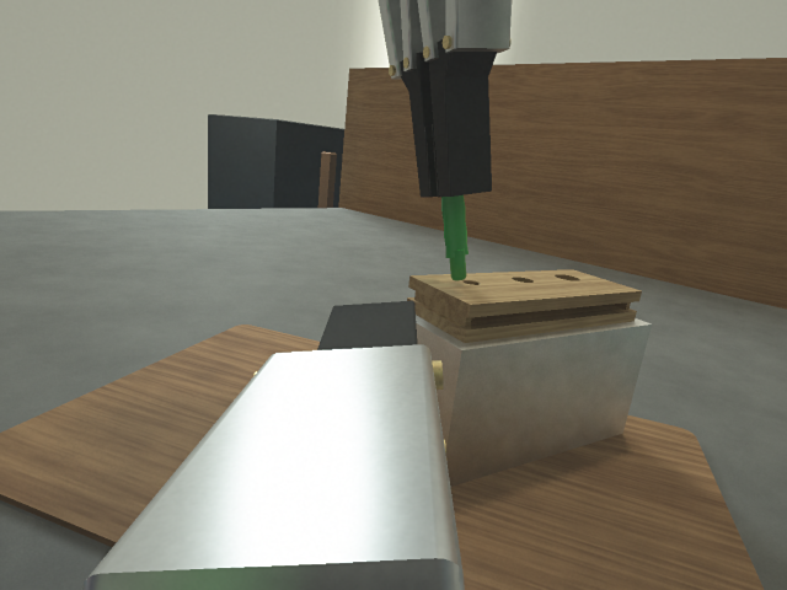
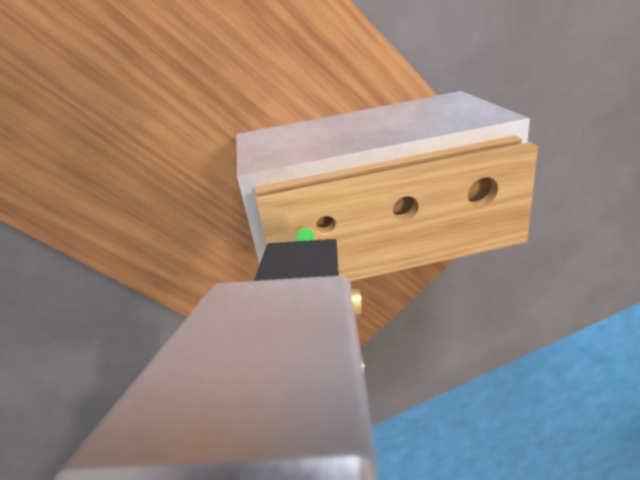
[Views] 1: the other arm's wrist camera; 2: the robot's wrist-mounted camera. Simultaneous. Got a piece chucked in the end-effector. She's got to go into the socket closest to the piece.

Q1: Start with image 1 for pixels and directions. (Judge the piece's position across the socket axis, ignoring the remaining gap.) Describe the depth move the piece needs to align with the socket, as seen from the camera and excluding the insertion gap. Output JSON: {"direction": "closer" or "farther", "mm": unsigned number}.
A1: {"direction": "farther", "mm": 7.0}
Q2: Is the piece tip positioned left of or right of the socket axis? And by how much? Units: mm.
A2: left, 6.2 mm
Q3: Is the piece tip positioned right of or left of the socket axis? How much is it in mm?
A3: left, 6.2 mm
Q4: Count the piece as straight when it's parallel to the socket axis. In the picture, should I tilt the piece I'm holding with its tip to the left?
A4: Yes
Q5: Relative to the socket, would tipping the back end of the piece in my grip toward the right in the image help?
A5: Yes
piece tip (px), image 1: (458, 279)
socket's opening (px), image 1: (471, 282)
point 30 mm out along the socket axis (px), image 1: (481, 221)
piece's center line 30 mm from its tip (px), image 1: (454, 215)
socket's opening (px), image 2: (326, 225)
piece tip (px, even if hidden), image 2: (305, 235)
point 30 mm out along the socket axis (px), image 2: (341, 262)
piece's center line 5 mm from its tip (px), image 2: (305, 239)
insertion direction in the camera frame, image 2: [-0.17, -0.47, 0.86]
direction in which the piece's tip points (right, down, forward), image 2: [0.01, -0.37, 0.93]
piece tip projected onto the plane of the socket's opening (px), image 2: (304, 232)
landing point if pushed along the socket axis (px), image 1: (458, 283)
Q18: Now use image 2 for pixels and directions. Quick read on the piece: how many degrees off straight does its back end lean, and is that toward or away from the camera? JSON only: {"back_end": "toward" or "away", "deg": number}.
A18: {"back_end": "toward", "deg": 10}
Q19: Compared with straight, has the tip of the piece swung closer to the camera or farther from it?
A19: farther
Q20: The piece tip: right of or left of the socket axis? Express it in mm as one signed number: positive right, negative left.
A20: -9.4
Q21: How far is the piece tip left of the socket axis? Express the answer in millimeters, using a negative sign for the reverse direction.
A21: 9.4
